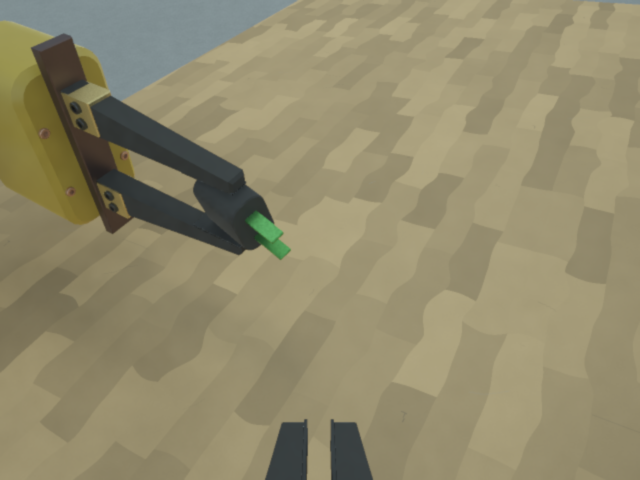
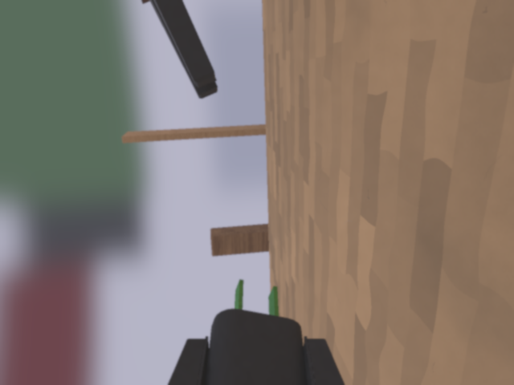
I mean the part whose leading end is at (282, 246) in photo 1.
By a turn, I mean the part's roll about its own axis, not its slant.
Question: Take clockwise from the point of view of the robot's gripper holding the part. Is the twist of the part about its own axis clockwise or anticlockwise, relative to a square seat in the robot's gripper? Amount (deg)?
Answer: 16.1 deg clockwise
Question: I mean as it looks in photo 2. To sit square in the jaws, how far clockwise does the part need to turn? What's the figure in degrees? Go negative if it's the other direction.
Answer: -16.1
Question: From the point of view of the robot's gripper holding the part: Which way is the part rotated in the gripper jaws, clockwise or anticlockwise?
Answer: Clockwise
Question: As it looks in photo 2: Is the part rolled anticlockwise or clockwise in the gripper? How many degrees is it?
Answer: 16.1 deg clockwise
